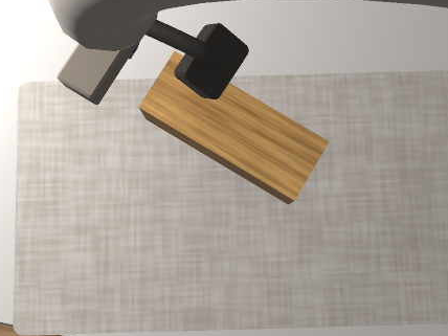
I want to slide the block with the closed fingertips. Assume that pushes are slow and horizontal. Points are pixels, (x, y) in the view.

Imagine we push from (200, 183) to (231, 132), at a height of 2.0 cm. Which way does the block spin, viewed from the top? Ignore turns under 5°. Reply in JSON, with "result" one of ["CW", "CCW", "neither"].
{"result": "neither"}
